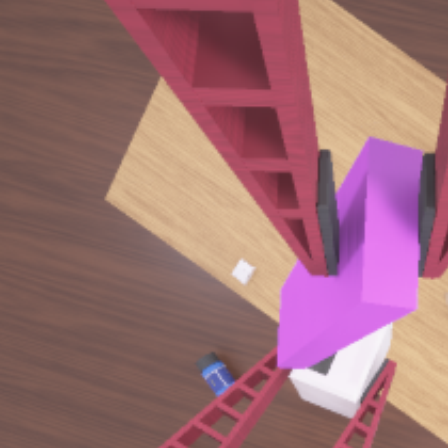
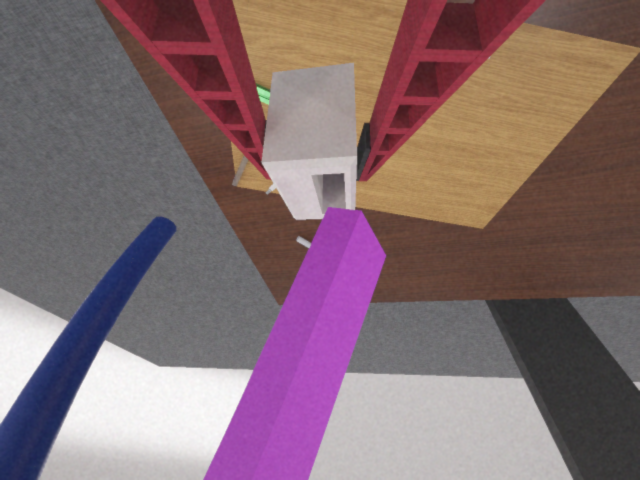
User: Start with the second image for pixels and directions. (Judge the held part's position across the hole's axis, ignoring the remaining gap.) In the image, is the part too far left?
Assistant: No

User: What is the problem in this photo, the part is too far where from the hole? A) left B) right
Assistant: B

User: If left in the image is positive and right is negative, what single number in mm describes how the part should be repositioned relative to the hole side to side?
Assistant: +11.7 mm

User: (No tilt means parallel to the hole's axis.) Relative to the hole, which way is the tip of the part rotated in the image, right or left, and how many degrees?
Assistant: Right, 22 degrees

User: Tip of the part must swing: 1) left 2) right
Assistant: 1

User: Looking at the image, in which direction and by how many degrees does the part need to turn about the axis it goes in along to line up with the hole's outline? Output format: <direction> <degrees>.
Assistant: clockwise 21

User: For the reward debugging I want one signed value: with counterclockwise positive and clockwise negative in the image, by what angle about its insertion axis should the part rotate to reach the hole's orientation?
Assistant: -21°

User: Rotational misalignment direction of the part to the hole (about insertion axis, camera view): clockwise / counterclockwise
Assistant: counterclockwise

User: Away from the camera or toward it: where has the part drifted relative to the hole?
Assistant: Toward it

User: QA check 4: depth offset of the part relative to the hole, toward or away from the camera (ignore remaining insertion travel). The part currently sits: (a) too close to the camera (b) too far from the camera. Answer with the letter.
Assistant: a

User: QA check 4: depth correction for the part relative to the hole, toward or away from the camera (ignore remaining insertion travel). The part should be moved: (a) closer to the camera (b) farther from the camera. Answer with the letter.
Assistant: b
